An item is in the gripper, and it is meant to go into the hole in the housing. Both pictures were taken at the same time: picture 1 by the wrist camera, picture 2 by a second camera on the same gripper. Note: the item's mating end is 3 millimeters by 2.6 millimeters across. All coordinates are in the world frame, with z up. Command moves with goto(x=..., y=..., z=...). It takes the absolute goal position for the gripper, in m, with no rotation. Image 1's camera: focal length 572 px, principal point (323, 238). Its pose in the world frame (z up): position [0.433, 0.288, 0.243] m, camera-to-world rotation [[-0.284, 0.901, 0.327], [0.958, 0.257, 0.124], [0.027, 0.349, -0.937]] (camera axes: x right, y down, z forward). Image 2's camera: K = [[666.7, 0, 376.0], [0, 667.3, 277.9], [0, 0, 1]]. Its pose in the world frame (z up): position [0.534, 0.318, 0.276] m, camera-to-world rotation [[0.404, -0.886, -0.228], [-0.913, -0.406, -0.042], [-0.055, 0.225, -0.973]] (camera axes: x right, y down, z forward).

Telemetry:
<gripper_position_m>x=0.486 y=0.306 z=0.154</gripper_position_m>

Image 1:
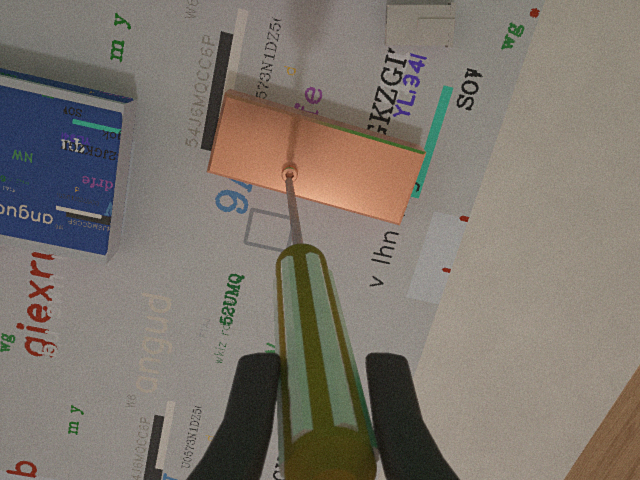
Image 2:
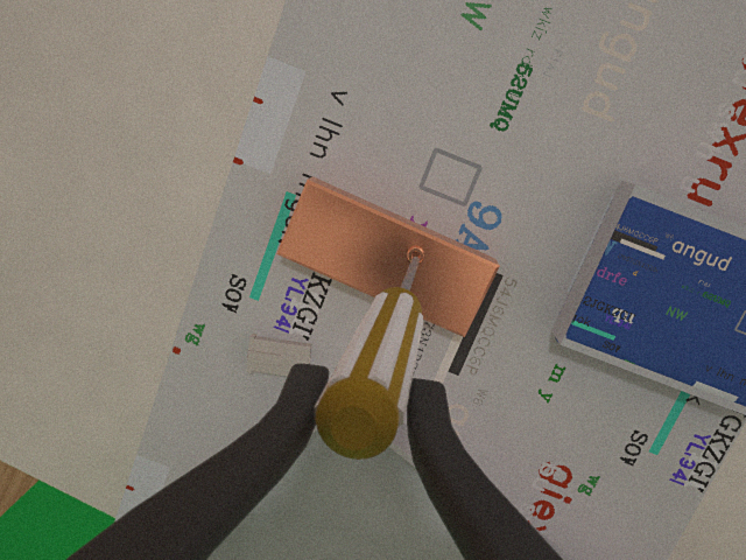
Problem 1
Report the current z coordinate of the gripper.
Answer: 0.154 m
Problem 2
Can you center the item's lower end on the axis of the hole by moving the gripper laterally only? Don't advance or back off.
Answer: goto(x=0.486, y=0.306, z=0.154)
